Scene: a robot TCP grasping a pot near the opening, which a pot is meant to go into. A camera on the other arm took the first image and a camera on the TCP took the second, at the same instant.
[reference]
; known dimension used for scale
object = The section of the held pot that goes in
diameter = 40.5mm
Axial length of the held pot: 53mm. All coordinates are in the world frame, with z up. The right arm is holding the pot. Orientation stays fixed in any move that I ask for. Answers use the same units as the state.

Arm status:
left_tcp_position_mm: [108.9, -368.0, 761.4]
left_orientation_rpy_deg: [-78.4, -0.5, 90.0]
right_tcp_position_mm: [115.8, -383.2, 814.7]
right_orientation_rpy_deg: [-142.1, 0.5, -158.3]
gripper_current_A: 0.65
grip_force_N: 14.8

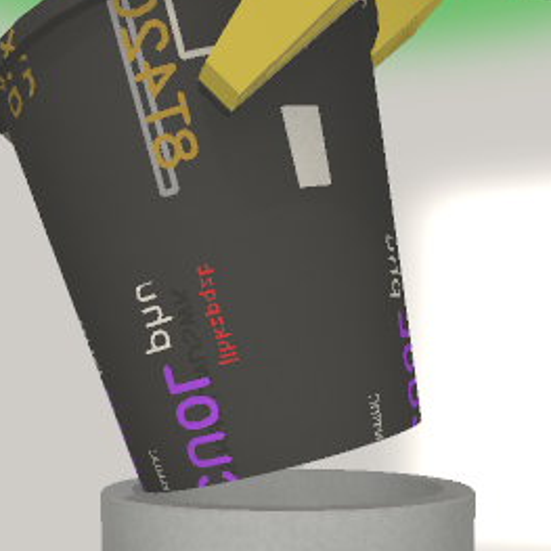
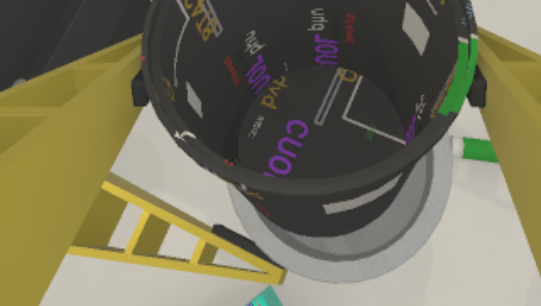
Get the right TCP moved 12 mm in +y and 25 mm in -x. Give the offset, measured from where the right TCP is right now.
[-25.0, 12.0, 0.0]
